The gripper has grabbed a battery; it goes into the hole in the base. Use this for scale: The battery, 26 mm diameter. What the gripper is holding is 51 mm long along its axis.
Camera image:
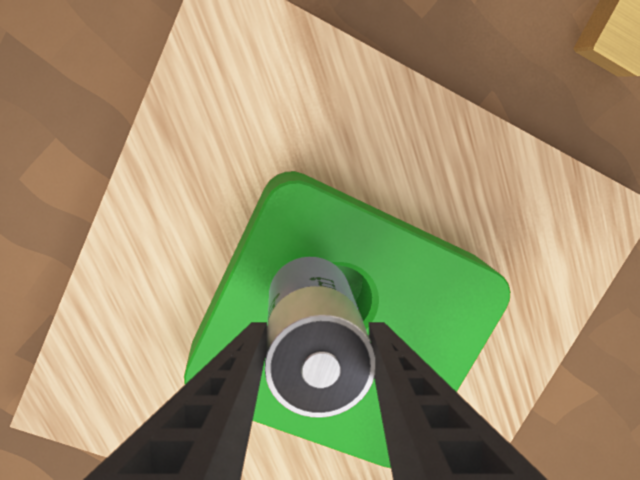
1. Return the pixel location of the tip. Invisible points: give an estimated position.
(309,295)
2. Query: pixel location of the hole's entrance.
(336,303)
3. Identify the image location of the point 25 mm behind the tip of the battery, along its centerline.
(314,325)
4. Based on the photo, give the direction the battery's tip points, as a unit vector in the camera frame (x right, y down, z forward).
[-0.07, -0.24, 0.97]
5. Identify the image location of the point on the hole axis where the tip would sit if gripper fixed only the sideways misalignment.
(342,317)
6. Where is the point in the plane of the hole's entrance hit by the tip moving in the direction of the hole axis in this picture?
(305,281)
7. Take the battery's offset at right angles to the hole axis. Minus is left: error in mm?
-7.7 mm
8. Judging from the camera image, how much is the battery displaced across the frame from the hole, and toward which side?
7.7 mm toward the left
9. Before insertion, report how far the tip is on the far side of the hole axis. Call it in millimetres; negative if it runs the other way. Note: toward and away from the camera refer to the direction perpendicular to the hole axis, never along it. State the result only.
-11.3
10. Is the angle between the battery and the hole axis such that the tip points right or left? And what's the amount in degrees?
2 deg right
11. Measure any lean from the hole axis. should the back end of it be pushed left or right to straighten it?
right
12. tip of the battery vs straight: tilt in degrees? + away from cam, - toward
+3°
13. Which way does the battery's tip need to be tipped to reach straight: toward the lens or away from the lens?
Toward the lens, by 3°.
